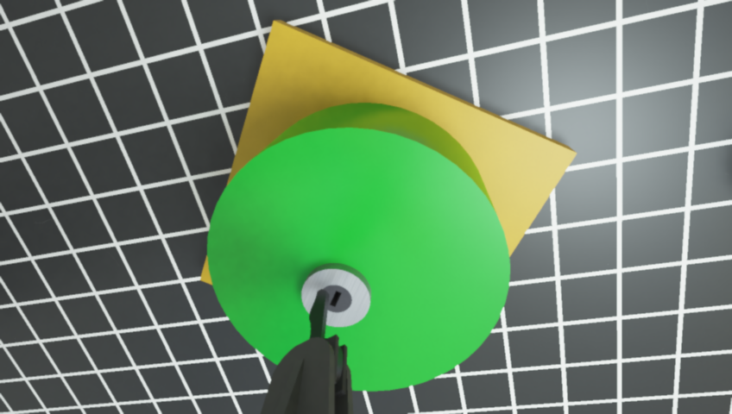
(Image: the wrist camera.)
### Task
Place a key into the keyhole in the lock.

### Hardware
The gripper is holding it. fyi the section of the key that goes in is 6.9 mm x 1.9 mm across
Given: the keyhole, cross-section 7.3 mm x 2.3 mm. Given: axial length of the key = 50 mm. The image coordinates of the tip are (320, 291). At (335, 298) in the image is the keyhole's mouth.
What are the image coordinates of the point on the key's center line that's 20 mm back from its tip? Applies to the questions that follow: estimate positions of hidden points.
(316, 328)
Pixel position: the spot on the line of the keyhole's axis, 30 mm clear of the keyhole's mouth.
(320, 352)
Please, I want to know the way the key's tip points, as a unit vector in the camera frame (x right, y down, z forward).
[0.00, -0.45, 0.89]
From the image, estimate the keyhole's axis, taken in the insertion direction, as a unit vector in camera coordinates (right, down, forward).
[0.11, -0.40, 0.91]
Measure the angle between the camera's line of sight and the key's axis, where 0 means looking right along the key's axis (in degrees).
38°
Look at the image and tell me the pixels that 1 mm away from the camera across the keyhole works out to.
2.1
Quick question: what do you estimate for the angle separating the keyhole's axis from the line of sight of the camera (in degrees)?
37°
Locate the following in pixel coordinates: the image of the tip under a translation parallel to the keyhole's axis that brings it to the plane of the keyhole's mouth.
(322, 288)
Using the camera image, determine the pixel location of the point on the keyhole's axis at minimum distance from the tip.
(334, 302)
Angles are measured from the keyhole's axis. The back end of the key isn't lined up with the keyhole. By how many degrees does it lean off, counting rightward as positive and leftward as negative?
+7°
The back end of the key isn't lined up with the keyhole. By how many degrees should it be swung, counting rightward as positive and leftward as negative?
-7°
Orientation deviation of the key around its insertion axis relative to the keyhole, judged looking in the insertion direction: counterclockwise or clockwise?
clockwise
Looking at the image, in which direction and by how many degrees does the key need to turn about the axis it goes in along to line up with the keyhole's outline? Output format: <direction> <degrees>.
counterclockwise 36
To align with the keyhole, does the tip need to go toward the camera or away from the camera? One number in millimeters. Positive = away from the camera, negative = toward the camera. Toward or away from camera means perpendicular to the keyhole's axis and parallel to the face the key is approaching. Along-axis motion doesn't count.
3
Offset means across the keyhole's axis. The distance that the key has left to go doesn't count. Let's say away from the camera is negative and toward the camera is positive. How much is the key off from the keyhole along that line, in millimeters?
+3 mm
